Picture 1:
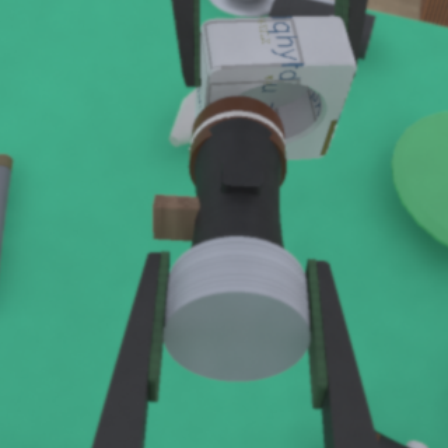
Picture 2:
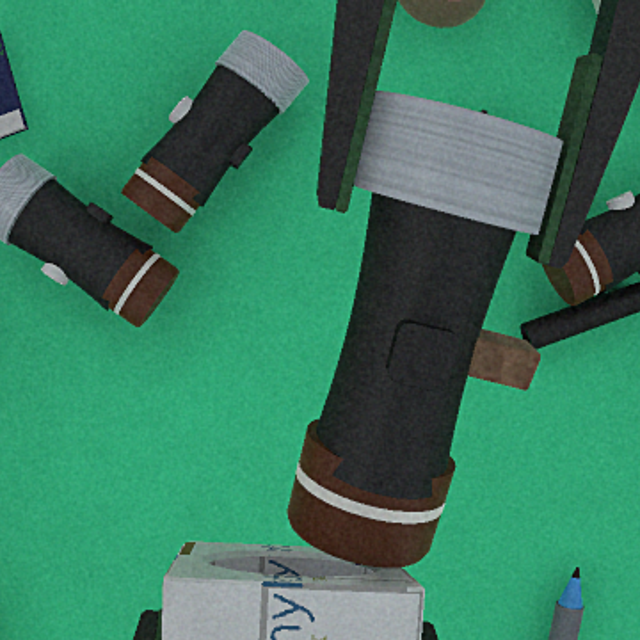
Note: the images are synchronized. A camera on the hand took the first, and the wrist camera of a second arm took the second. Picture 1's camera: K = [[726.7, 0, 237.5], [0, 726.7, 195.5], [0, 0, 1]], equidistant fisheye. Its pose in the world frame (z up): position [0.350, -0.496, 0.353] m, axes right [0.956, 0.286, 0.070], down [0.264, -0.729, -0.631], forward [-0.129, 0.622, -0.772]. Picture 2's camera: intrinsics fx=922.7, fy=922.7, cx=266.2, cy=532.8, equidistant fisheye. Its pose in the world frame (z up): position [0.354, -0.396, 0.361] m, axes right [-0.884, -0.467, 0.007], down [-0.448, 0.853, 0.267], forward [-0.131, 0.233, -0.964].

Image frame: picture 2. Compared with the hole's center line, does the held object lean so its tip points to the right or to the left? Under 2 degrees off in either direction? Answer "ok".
left
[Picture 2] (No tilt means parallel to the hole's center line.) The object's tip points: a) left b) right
a
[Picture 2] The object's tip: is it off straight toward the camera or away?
Away, by 18.4°.
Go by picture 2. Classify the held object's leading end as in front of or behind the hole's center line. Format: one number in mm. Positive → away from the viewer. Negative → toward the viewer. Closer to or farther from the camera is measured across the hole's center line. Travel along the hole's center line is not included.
-0.6
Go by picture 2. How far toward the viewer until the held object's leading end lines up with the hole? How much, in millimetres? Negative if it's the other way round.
-0.6
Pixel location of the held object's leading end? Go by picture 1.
[238, 132]
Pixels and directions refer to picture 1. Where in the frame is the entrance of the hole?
[273, 116]
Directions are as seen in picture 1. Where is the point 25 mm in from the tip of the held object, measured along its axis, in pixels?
[237, 196]
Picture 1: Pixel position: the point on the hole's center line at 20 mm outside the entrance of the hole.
[285, 181]
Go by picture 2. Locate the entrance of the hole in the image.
[291, 562]
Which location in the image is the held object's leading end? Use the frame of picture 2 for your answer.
[357, 532]
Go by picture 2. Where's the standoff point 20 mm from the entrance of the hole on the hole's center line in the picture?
[297, 437]
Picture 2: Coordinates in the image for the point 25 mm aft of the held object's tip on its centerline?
[398, 384]
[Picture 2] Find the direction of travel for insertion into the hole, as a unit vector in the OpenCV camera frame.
[-0.05, 0.99, 0.11]
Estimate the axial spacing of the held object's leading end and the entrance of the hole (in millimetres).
5.3
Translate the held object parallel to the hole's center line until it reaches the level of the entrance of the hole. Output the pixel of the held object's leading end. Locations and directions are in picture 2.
[355, 566]
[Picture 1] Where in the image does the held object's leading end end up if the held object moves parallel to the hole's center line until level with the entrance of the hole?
[235, 115]
